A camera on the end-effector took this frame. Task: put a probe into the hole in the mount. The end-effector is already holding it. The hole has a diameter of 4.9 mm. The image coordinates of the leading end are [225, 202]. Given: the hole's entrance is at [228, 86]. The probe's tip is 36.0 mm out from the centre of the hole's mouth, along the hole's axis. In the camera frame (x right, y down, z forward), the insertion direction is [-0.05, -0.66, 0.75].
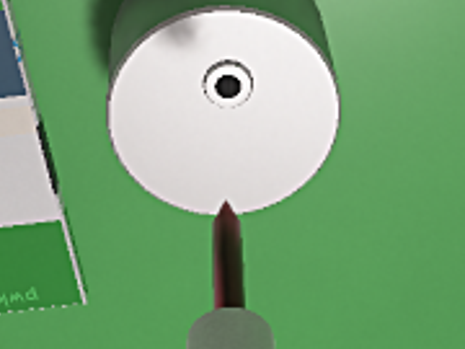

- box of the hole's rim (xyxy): [214, 74, 241, 98]
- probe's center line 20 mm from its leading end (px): [228, 277]
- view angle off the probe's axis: 32°
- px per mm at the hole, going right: 5.5
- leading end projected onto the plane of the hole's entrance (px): [217, 89]
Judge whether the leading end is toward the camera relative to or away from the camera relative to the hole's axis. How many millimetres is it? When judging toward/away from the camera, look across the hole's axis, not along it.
0 mm
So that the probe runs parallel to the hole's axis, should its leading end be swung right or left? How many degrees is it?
left, 1°
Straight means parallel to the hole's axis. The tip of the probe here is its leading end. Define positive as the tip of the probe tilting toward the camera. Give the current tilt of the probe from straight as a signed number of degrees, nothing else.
-2
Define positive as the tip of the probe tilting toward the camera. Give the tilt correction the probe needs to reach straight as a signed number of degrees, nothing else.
2
